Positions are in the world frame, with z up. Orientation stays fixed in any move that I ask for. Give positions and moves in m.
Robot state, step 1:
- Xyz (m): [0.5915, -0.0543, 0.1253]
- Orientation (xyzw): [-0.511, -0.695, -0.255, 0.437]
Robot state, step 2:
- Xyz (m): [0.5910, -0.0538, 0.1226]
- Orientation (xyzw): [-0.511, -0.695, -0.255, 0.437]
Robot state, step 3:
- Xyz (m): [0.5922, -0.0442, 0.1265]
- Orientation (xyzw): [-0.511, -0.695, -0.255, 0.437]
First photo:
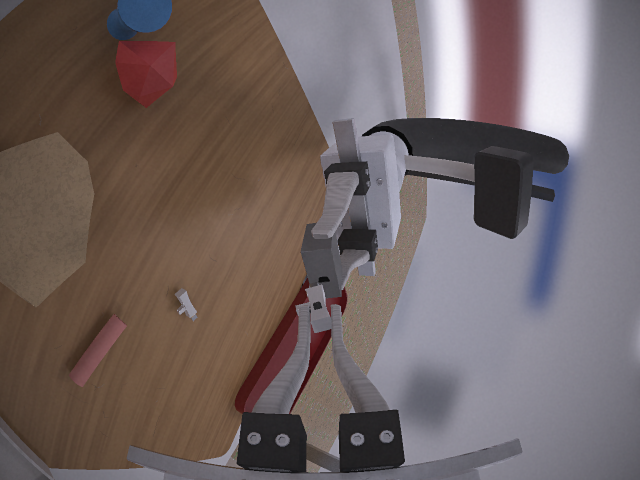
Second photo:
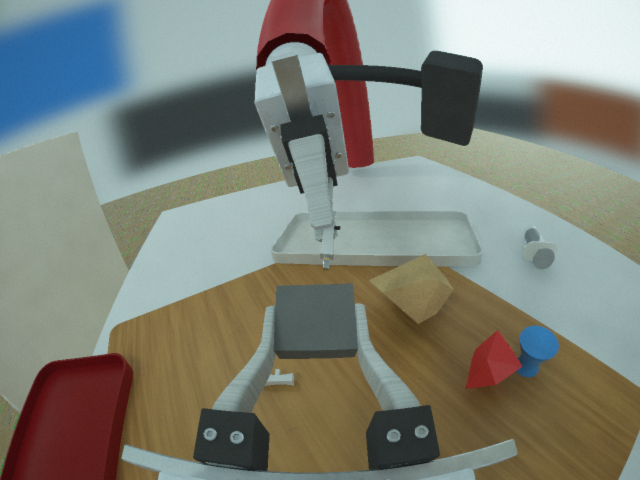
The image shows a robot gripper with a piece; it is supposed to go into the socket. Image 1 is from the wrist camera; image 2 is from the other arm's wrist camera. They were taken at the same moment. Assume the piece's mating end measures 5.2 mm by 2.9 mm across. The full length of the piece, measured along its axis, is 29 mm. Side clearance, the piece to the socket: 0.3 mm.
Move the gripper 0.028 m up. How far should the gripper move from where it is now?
[0.0000, 0.0000, 0.0280]
